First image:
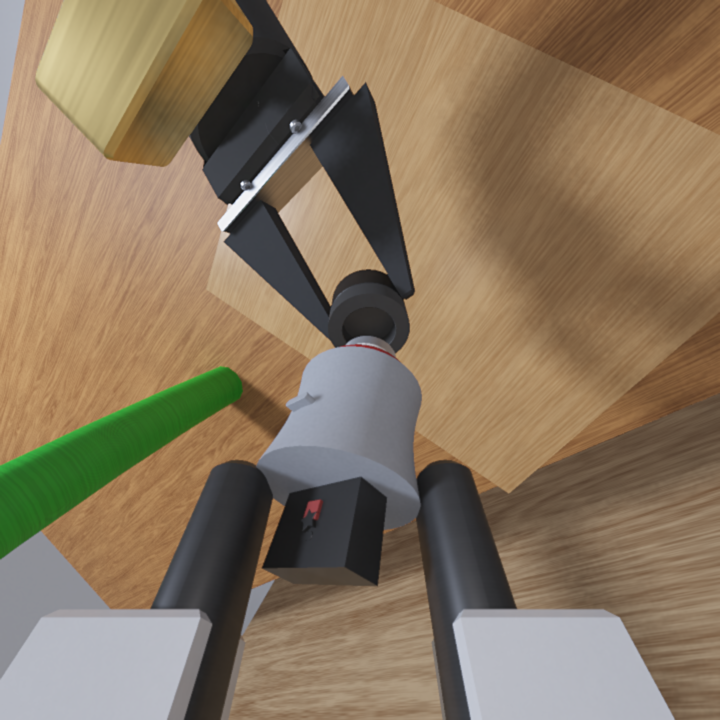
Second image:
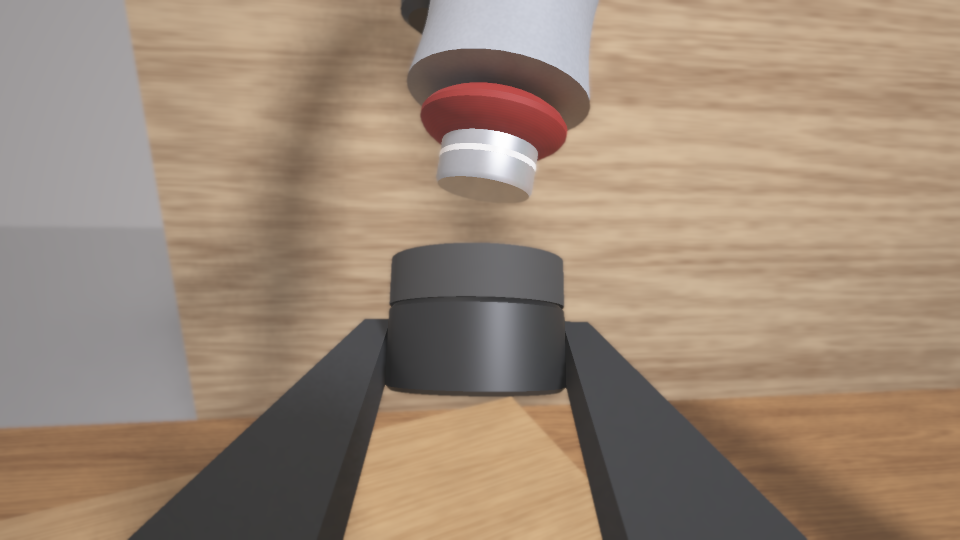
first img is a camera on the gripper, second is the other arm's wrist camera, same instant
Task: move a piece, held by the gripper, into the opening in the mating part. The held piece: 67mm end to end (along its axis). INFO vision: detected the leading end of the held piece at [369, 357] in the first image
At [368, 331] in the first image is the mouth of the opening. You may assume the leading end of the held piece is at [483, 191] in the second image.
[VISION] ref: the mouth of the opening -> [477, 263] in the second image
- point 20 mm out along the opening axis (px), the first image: [370, 362]
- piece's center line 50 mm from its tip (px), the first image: [337, 487]
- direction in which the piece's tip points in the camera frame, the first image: [0.18, -0.63, 0.76]
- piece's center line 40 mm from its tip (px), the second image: [512, 11]
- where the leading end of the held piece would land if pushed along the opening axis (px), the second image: [482, 264]
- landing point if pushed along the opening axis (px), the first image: [368, 333]
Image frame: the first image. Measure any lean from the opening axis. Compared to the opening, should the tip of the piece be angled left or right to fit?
Left.
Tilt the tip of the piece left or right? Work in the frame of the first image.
Left
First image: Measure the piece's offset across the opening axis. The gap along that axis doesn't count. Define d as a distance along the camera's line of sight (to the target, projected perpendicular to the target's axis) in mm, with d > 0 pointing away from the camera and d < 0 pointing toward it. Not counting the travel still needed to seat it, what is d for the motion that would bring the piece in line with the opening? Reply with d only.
-1.2
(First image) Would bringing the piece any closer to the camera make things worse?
No
